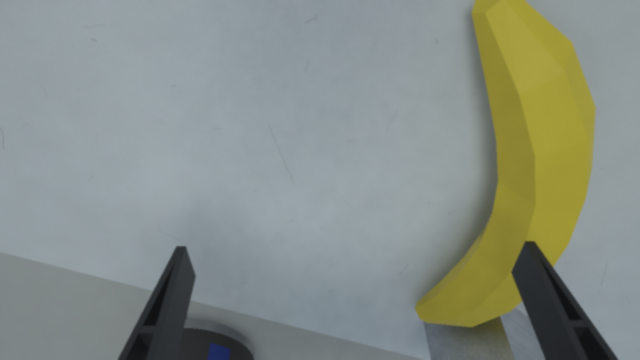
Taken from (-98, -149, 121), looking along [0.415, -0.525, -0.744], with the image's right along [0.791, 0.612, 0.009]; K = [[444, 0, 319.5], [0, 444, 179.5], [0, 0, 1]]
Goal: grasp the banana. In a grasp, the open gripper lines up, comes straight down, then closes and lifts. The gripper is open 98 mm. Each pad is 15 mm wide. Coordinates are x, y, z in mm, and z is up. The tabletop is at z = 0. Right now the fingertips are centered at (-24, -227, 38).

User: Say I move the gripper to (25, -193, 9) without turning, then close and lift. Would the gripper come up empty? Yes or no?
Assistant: No

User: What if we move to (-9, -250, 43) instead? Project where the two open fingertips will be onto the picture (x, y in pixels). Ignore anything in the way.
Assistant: (195, 322) and (489, 318)

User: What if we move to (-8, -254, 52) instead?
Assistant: (188, 355) and (492, 351)

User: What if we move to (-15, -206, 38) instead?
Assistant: (253, 235) and (600, 230)

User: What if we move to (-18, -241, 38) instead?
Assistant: (188, 290) and (492, 285)
